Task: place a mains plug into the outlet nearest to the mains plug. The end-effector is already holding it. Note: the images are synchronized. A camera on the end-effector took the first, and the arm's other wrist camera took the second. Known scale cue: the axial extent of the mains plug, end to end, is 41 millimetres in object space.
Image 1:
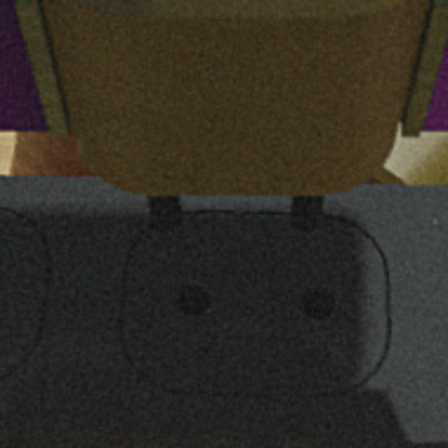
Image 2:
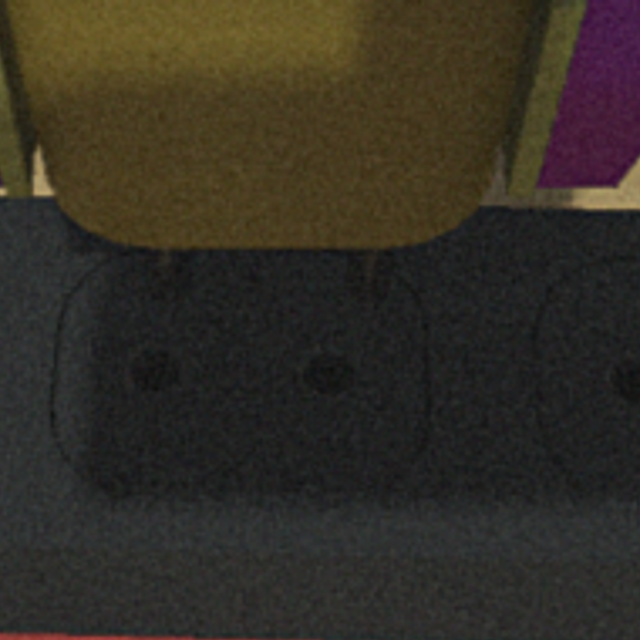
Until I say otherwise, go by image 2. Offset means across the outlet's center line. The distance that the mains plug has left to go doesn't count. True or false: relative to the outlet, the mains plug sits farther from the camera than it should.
False
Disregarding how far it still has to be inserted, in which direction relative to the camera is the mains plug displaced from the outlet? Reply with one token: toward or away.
toward
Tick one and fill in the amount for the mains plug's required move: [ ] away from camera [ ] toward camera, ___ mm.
Away from camera, 2.3 mm
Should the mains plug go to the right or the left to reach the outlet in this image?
The left
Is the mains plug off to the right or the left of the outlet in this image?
The right
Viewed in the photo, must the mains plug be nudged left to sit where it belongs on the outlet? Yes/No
Yes
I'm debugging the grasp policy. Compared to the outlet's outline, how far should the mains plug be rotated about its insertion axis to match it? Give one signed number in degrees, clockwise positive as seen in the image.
1.7°
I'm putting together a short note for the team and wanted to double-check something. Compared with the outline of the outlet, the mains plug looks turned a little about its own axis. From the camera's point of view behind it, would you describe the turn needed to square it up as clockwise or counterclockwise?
Clockwise
